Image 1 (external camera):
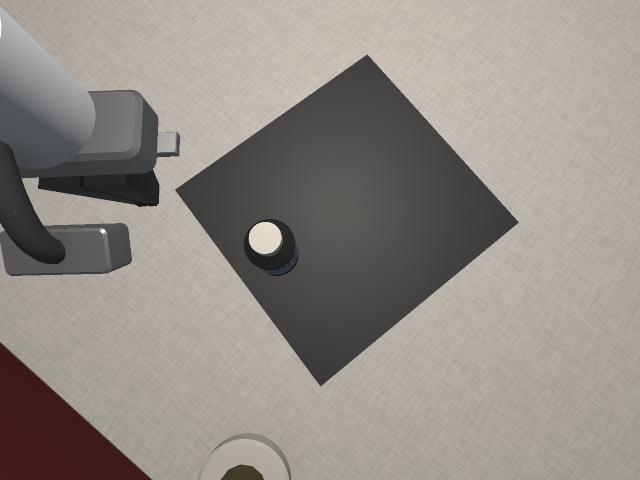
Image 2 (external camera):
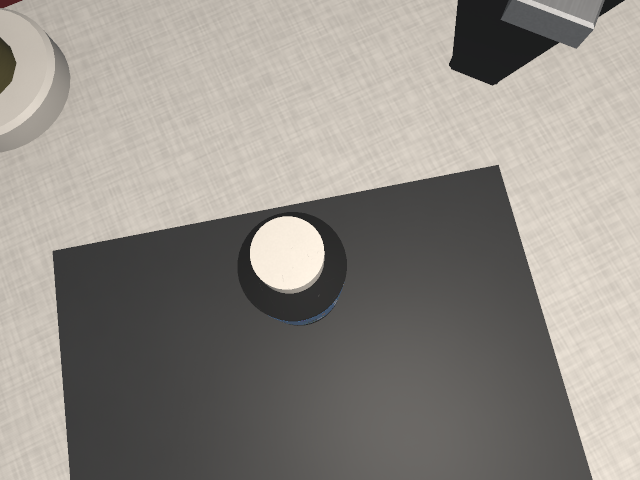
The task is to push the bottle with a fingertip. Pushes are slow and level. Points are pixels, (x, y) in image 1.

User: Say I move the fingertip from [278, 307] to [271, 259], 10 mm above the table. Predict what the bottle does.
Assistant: It slides along, and stays upright.
